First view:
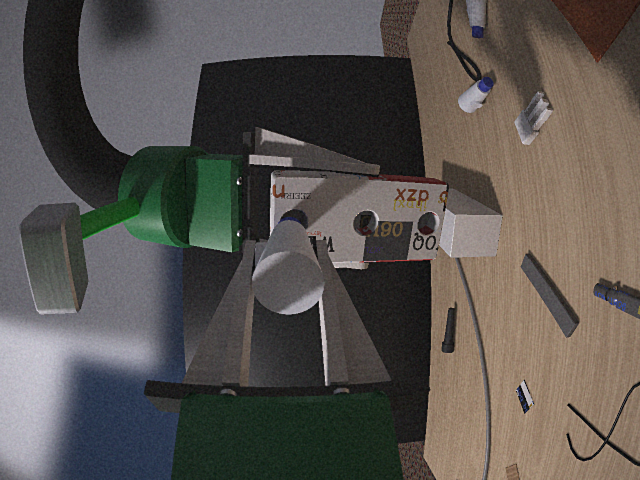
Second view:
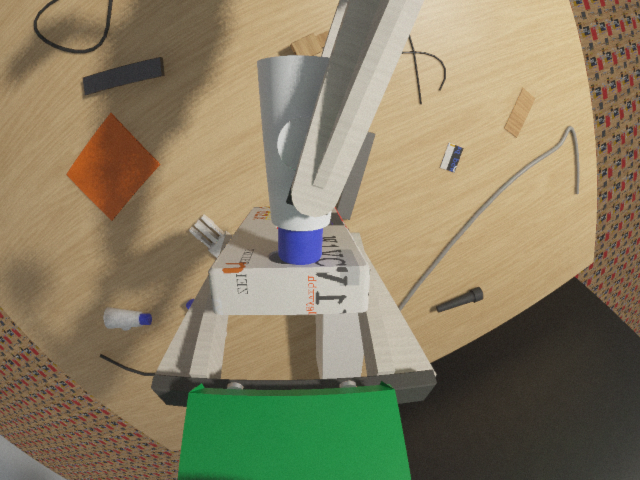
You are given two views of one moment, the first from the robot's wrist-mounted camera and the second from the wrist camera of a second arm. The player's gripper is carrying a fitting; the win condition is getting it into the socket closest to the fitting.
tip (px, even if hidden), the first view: [289, 228]
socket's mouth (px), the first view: [294, 222]
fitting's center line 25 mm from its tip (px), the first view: [288, 246]
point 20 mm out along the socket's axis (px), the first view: [299, 235]
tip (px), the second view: [300, 255]
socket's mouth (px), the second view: [290, 255]
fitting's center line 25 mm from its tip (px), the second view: [301, 182]
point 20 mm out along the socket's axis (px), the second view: [289, 198]
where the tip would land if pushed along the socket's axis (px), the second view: [300, 258]
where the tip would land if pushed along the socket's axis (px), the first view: [289, 228]

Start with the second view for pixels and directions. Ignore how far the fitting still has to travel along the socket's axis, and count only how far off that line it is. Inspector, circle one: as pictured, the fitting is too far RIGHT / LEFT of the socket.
Right

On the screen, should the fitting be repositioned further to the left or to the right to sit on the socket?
It should be repositioned further to the left.

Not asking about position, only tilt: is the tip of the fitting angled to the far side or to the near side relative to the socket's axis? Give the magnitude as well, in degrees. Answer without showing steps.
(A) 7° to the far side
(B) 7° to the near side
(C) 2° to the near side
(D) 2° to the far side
A

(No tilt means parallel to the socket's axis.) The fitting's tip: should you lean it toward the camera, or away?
toward

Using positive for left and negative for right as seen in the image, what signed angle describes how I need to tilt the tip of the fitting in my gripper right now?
-2°

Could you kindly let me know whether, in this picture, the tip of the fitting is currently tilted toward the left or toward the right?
The tip is tilted toward the left.

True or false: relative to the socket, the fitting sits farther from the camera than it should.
False

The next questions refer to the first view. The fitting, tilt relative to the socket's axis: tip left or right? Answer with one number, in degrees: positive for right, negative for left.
7

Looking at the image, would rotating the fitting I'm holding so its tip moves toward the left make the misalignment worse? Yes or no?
No

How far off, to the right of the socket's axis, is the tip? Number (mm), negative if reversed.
-3.7
